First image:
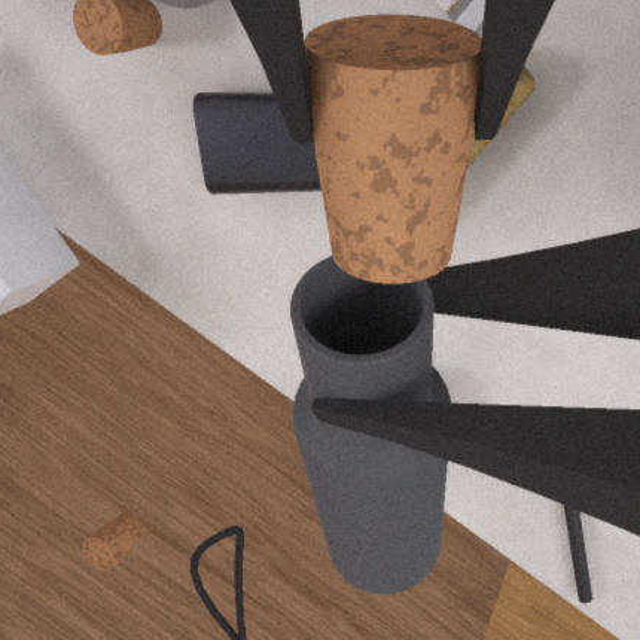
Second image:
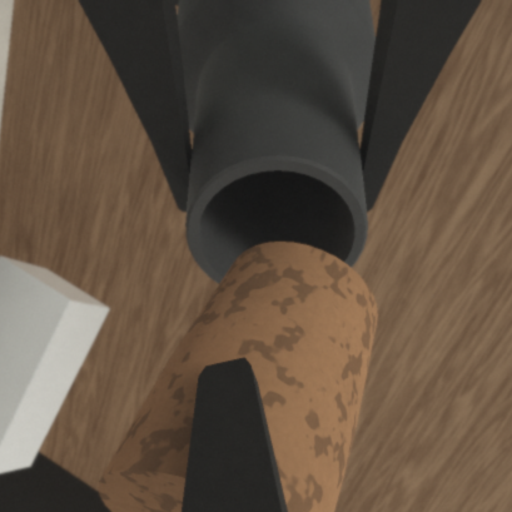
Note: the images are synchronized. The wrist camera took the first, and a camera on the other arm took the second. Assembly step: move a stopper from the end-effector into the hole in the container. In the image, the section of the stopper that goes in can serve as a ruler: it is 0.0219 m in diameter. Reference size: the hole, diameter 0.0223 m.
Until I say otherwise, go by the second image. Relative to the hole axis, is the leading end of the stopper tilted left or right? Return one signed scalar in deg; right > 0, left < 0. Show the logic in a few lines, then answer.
Leading end at (301, 303)
10 mm back along its center line: (274, 367)
If it were straight, that would be at (303, 369)
The difference has a component of 28.8 px left
At about 8.83 px/mm, that's 28.8 / 8.83 = 3.3 mm
Its tail end leans asin(3.3 / 10) = 19° that way, so its leading end points right
Answer: 19

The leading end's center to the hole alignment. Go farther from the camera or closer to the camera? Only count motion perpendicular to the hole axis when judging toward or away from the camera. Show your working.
The second image: leading end at (301, 303), hole at (276, 238)
The first image: leading end at (391, 251), hole at (361, 303)
Let g be the gap along the axis, d the offset away from the second image's camera, and s the offset to the right in the second image
s ≈ 3.0 mm
In the second image it looks 7.5 mm out along the axis: 0.67 g + 0.74 d - 0.02 s = 7.5
In the first image it looks 5.5 mm across the axis (right is positive): -0.97 d - 0.25 s = 5.5
Solving: g = 18.4 mm, d = -6.4 mm
Answer: farther
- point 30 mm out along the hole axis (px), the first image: (349, 178)
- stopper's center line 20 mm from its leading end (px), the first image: (393, 124)
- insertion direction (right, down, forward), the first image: [0.01, 0.49, 0.87]
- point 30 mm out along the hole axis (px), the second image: (278, 412)
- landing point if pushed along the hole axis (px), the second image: (297, 200)
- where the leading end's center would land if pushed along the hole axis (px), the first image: (394, 320)

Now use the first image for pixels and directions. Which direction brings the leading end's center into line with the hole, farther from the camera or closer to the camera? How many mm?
4.3 mm farther

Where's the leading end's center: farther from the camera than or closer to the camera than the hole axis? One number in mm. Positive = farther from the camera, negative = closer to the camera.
-4.3
